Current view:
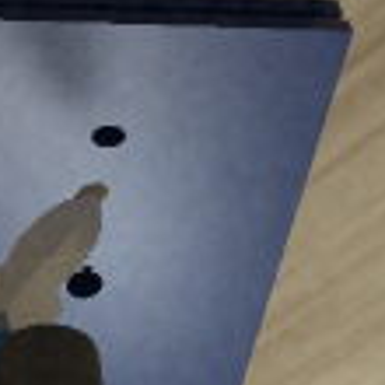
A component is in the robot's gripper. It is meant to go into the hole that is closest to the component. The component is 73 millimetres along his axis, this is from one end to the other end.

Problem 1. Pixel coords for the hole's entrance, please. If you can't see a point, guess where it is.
[108, 136]
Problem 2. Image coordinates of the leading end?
[93, 192]
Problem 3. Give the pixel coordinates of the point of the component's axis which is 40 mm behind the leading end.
[12, 302]
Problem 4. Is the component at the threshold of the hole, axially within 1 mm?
no
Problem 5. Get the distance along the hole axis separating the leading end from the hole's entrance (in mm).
13 mm
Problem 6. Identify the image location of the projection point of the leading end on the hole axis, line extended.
[117, 185]
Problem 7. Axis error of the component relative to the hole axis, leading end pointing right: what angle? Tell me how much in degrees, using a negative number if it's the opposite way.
14.2
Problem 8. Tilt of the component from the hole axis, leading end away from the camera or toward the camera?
away
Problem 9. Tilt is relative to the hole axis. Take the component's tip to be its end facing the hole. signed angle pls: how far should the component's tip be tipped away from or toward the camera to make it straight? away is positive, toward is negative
-20.0°
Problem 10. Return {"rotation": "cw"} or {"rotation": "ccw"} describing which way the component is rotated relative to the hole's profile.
{"rotation": "ccw"}
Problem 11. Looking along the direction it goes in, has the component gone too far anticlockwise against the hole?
Yes
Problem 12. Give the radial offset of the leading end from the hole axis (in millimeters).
3 mm
